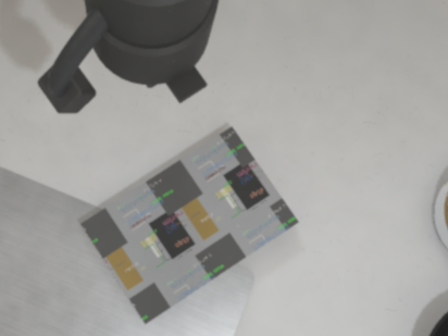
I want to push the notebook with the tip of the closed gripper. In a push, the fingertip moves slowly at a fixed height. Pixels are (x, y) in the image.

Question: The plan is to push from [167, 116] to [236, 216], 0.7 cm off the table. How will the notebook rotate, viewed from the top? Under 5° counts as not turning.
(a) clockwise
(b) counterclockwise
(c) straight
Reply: a
